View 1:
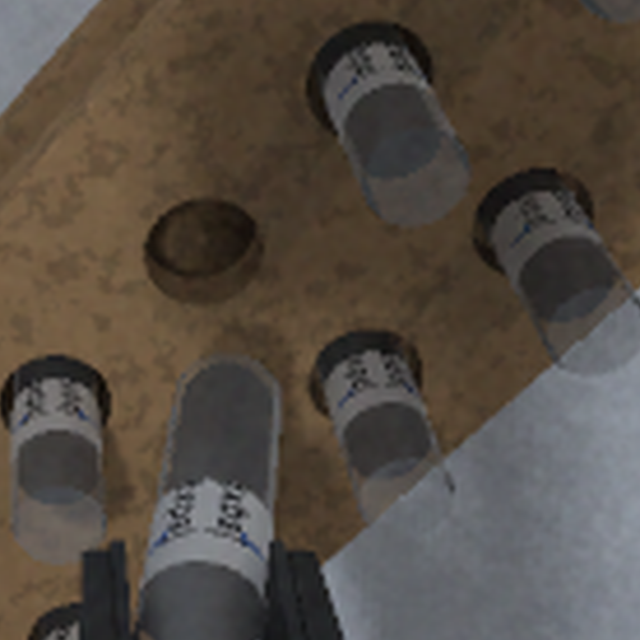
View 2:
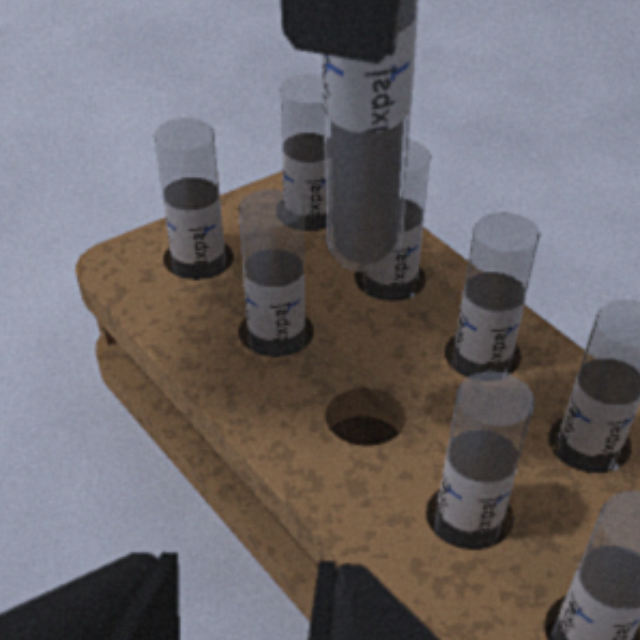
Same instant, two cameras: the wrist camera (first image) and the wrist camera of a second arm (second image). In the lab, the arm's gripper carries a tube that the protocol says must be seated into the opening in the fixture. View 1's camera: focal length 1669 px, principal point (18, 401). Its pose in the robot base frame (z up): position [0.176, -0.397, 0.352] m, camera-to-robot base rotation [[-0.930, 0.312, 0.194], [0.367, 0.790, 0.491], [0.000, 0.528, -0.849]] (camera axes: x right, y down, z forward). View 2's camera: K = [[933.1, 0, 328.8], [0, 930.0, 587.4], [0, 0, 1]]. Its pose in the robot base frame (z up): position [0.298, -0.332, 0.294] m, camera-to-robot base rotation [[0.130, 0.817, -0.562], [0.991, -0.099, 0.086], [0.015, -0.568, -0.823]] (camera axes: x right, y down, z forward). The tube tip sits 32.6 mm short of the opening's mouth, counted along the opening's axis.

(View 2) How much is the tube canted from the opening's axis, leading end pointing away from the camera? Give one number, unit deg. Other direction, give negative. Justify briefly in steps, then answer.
If it were straight, the tube would be seen about 55° from end-on
It's seen about 45° from end-on
Its back end leans 55 - 45 = 10° closer to the camera, so its leading end points farther from the camera
So: 10
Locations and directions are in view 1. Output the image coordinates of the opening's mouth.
(203, 252)
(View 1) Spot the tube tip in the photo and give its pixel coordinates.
(228, 393)
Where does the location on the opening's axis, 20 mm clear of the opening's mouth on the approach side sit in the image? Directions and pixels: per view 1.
(222, 341)
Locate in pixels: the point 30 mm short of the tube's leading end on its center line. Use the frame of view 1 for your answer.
(205, 587)
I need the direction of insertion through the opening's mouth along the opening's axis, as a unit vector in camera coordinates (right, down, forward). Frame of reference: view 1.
[0.00, -0.53, 0.85]
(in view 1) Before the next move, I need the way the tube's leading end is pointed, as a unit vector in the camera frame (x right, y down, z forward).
[0.17, -0.52, 0.83]
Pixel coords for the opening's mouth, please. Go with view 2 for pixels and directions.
(365, 416)
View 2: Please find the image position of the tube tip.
(365, 247)
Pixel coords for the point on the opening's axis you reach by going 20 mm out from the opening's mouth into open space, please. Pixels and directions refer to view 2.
(372, 319)
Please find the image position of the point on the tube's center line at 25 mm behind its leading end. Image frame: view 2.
(367, 79)
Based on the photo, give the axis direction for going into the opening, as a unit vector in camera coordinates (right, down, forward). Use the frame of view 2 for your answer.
[-0.02, 0.57, 0.82]
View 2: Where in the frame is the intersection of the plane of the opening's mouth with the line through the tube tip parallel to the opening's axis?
(355, 417)
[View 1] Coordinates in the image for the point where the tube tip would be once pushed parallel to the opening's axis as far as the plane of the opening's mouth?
(197, 240)
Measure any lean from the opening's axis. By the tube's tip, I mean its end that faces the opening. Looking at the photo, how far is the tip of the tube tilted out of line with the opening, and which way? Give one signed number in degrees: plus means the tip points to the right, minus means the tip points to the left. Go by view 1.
10°
